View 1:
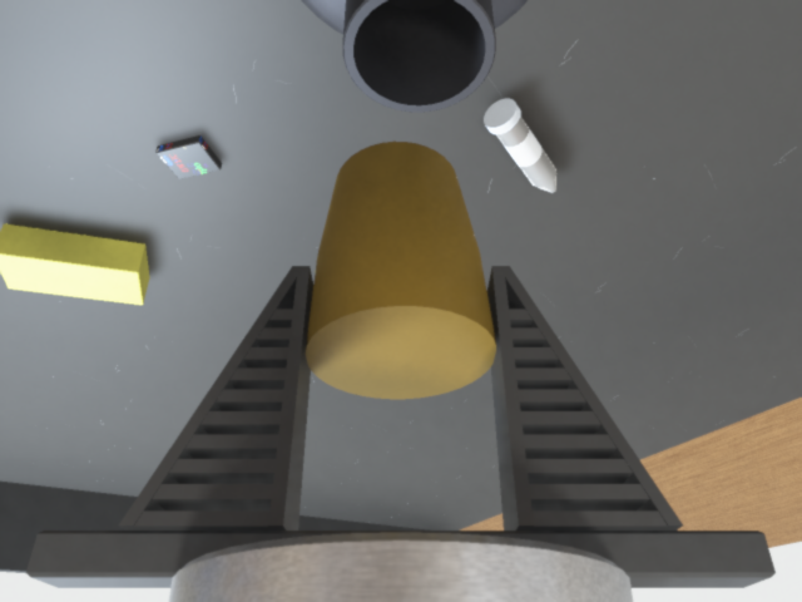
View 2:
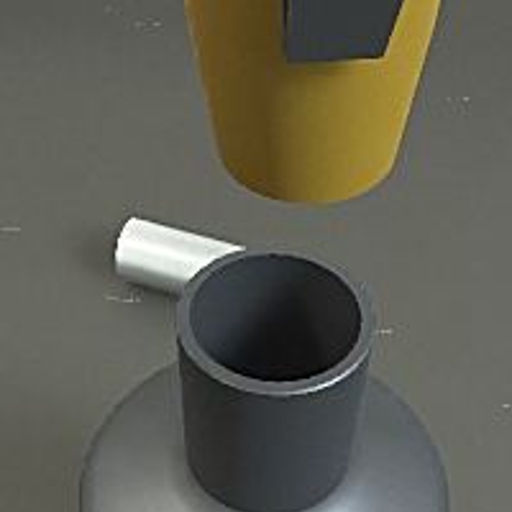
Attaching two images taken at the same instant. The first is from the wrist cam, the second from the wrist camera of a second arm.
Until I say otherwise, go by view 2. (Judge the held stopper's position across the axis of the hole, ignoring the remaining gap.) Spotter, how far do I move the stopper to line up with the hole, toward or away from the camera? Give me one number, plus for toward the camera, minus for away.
-4.5 mm
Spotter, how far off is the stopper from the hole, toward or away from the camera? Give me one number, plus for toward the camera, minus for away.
+4.5 mm
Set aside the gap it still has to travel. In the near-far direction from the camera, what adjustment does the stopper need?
Move it farther from the camera.
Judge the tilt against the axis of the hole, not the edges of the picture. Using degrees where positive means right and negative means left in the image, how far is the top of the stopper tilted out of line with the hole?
-2°
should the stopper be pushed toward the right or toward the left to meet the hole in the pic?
toward the left
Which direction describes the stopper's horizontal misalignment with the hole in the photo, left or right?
Right
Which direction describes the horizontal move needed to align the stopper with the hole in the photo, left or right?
Left
